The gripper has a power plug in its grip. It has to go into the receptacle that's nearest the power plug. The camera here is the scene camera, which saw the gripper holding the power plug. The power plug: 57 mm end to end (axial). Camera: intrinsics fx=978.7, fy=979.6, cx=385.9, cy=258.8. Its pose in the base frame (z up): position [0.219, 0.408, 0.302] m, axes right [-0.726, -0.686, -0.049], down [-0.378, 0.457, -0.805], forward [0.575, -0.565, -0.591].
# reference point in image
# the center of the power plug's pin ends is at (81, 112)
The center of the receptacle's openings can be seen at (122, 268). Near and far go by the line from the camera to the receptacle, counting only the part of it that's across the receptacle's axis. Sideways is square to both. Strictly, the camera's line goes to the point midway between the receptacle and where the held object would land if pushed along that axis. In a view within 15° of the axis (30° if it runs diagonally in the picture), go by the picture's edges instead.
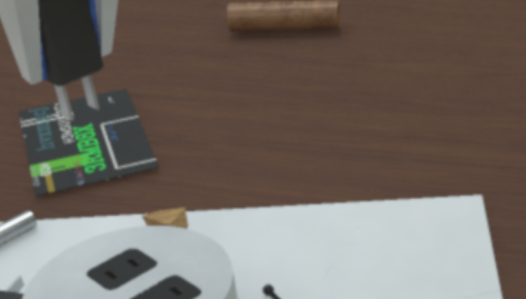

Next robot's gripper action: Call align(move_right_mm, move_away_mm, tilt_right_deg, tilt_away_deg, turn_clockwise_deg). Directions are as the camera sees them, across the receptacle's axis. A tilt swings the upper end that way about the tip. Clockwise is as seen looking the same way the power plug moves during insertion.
align(0.0, -0.2, 0, 0, 0)
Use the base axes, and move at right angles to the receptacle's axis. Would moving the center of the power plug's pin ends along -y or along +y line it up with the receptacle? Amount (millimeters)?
0.0 mm
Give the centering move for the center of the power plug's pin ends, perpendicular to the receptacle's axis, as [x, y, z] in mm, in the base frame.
[-0.2, 0.0, 0.0]
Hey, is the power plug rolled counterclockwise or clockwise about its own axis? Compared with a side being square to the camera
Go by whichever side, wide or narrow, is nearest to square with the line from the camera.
counterclockwise
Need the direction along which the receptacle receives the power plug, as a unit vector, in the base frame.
[0.00, 0.00, -1.00]
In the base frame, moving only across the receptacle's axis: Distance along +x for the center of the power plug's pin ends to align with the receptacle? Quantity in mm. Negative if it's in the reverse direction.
-0.2
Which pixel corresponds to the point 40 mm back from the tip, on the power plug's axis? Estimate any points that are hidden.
(58, 24)
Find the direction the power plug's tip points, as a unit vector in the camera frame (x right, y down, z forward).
[0.05, 0.81, 0.59]
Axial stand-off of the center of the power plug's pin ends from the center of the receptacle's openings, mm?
83.8 mm
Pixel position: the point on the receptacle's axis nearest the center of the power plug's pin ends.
(81, 112)
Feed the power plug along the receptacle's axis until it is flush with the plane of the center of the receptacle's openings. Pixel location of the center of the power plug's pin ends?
(121, 268)
